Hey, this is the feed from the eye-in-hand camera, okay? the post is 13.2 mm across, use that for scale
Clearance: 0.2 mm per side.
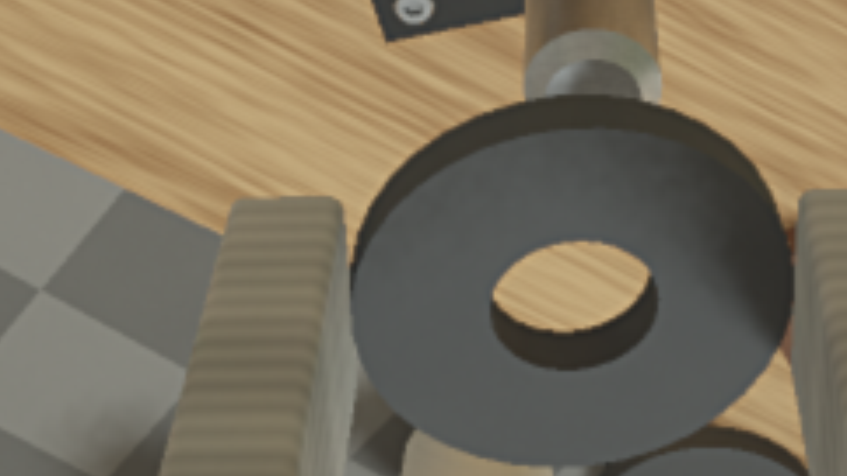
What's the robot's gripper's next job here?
Tilt the gripped object's back end 5 degrees to the left, pivoting on its leading end. Shift the gripped object 2.5 mm to the right. Then push it straight on.
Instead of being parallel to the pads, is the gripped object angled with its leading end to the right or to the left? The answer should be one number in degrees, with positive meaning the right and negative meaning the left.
-5
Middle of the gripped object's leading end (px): (568, 268)
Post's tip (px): (593, 100)
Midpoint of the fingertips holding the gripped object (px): (572, 288)
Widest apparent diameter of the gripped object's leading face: 434 px
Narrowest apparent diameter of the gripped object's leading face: 330 px
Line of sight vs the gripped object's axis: 42 degrees
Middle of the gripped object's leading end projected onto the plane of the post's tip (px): (566, 97)
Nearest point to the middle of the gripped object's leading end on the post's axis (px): (599, 271)
